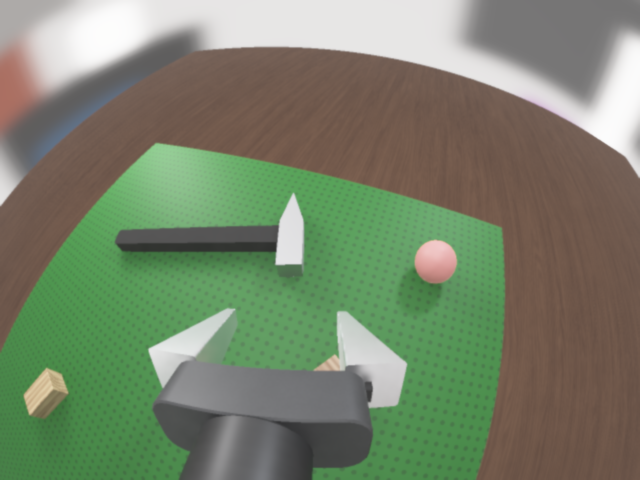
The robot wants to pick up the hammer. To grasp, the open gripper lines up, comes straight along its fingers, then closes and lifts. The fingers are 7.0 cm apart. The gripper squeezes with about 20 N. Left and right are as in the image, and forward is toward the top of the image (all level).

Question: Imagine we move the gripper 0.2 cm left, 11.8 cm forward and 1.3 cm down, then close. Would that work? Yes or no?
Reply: No

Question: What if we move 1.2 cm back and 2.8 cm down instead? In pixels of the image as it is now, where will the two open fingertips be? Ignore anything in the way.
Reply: (244, 343) and (335, 346)

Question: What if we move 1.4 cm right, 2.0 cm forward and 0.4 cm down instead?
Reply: (260, 294) and (355, 295)

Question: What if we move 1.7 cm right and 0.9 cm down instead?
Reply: (262, 322) and (360, 323)

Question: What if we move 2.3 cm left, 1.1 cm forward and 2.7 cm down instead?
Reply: (221, 314) and (306, 318)

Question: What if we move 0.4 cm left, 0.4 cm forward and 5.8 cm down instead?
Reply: (251, 334) and (329, 337)

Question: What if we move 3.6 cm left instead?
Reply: (191, 313) and (284, 319)

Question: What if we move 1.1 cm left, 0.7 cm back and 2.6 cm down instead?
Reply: (232, 335) and (321, 339)
